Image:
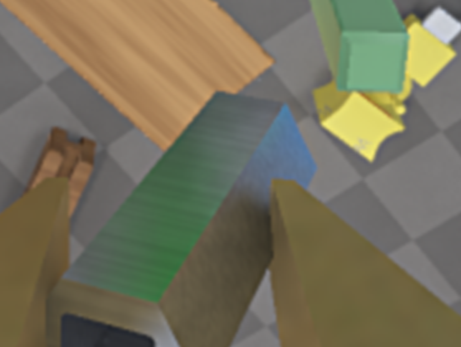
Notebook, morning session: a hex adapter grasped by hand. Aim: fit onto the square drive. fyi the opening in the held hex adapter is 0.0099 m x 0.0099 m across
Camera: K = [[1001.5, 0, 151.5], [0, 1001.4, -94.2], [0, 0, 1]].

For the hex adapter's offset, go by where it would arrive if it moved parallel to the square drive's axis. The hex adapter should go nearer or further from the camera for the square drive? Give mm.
Nearer, 6.8 mm.

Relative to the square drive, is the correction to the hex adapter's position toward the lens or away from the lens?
Toward the lens

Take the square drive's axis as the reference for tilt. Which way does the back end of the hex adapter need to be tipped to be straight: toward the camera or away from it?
The back end needs to be tipped away from the camera.

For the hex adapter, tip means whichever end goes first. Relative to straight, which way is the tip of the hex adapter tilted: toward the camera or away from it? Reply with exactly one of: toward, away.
away

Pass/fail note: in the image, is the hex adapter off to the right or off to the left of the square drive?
Off to the left

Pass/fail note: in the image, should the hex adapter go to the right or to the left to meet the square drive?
To the right

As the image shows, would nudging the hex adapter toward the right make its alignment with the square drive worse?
No

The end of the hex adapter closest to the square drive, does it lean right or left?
It leans right.

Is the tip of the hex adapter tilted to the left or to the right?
The tip is tilted to the right.

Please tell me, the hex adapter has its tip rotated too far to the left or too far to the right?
Too far to the right.
